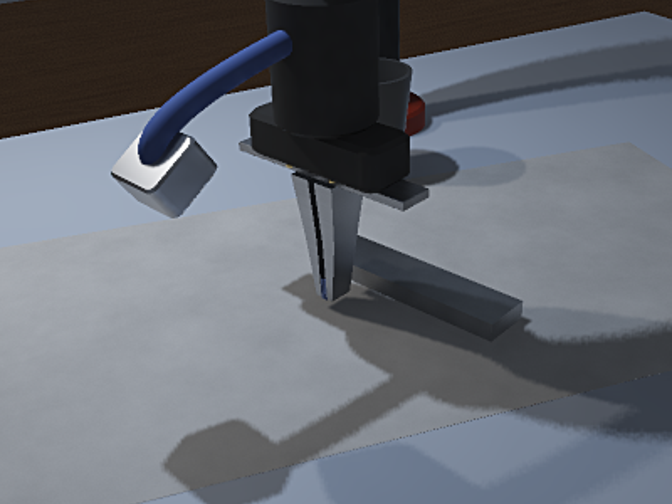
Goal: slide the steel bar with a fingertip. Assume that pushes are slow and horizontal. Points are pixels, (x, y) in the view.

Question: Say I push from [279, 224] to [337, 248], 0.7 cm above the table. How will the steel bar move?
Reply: It slides along with almost no turn.
